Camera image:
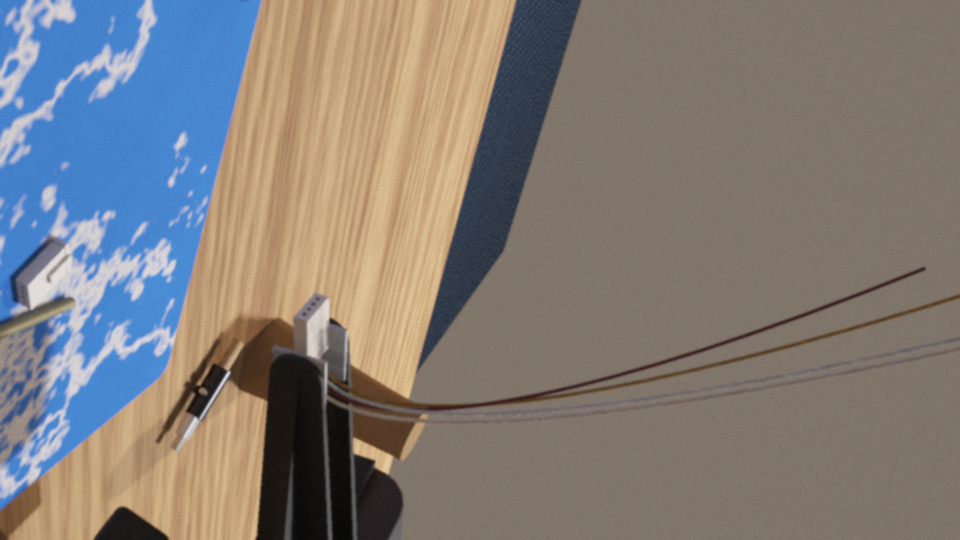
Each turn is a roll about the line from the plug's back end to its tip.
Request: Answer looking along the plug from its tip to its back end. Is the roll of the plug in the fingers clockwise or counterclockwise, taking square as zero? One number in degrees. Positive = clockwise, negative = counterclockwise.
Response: 6

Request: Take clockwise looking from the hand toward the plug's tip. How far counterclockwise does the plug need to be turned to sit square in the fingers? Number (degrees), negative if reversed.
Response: -6

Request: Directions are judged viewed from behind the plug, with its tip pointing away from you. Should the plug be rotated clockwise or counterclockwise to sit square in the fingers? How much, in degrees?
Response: clockwise, 6°
